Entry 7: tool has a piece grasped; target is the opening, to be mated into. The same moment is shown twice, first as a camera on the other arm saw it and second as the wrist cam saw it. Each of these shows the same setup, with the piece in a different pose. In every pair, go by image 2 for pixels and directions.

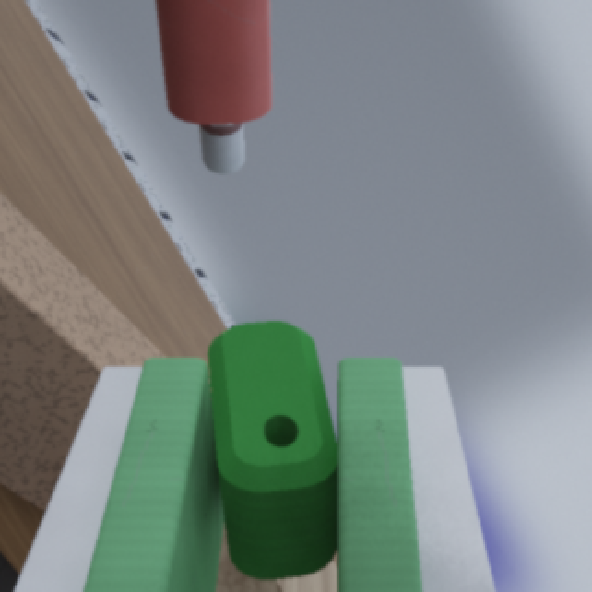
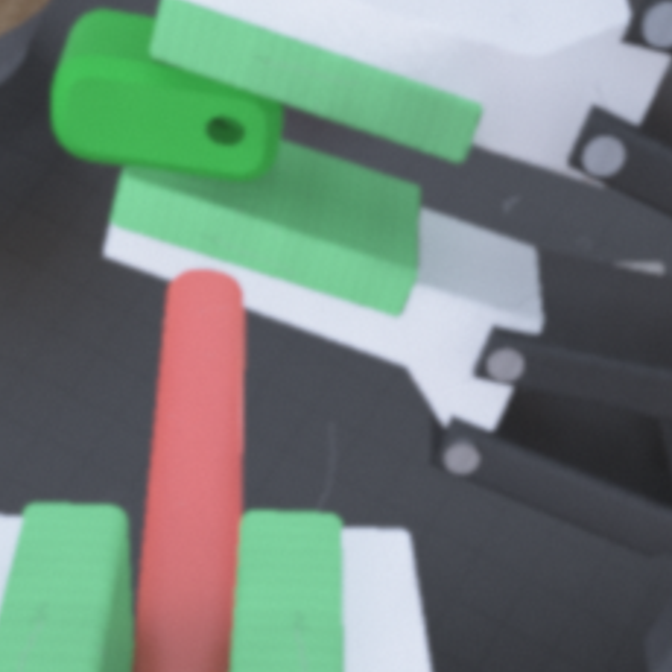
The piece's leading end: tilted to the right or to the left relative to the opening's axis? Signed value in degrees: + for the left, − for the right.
2
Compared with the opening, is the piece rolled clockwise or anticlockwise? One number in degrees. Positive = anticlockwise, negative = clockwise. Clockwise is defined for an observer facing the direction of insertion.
0
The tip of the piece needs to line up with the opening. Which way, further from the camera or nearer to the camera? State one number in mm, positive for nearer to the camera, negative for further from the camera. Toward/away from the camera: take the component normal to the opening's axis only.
3.5
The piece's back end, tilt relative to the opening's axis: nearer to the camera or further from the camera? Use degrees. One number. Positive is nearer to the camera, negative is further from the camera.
1
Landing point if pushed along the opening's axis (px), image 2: (222, 159)
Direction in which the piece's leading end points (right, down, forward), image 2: [-0.03, -0.69, 0.73]
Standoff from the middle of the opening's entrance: 29.4 mm

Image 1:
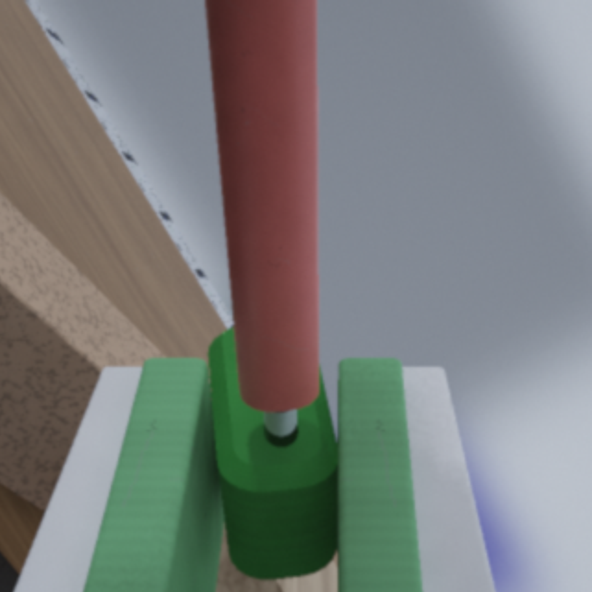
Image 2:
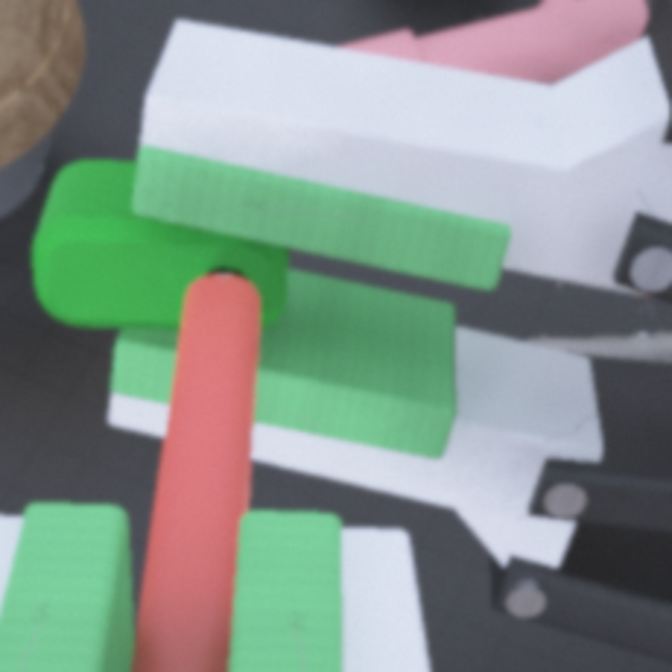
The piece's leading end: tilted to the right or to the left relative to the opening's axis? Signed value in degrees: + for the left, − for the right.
0
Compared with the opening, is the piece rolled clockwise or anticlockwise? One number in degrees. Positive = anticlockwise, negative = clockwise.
0
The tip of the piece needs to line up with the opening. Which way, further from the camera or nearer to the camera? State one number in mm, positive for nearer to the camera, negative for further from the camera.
0.0
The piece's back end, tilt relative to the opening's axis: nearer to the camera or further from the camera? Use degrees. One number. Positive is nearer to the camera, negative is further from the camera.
0
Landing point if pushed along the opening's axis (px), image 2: (225, 282)
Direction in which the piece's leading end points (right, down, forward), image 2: [0.00, -0.68, 0.74]
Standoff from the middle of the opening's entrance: 1.4 mm

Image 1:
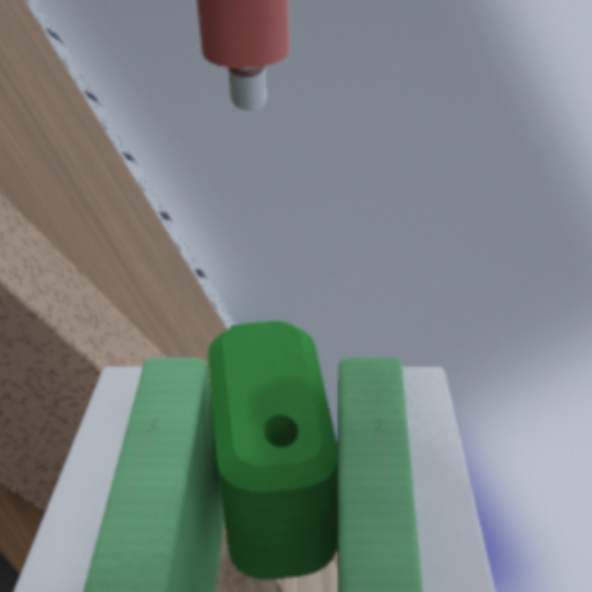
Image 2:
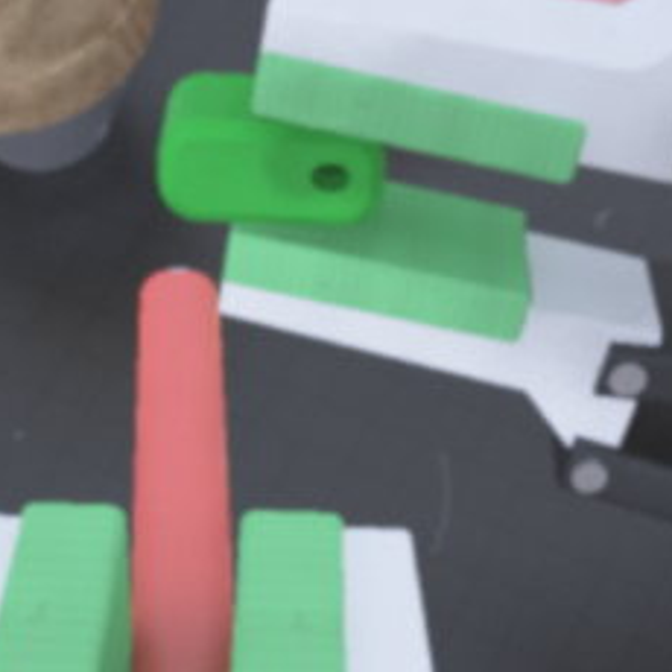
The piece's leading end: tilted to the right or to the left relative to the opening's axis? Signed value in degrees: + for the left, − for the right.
4
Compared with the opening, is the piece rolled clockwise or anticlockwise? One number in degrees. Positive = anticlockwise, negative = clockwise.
0
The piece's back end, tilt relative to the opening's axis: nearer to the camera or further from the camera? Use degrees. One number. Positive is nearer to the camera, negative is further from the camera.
0
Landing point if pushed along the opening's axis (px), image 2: (196, 174)
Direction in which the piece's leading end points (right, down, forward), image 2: [-0.07, -0.68, 0.73]
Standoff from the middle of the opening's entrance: 27.2 mm

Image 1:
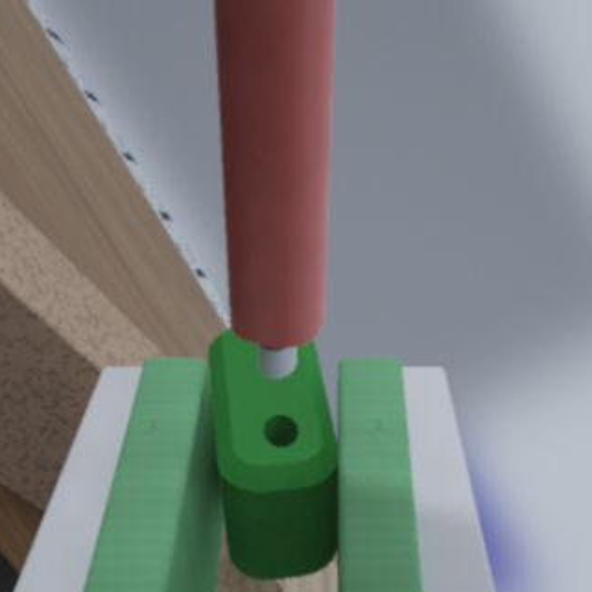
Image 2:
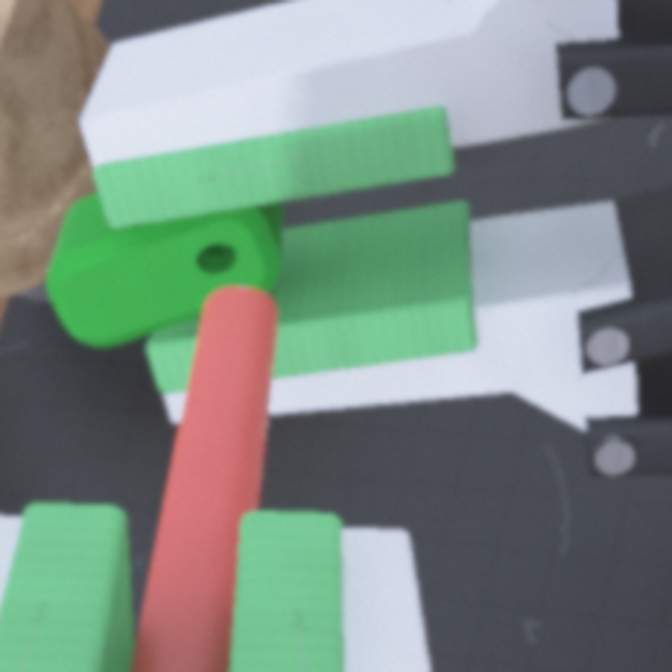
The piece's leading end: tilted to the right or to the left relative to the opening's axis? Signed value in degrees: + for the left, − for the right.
-2
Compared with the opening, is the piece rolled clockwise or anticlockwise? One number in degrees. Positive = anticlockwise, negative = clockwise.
-23
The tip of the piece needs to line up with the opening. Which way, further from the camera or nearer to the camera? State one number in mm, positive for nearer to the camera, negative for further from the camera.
-1.4
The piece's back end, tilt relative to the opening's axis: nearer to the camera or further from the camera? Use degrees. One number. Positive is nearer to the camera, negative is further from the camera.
1
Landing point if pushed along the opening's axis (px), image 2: (247, 250)
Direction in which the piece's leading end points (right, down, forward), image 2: [0.04, -0.66, 0.75]
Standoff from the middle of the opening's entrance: 11.6 mm
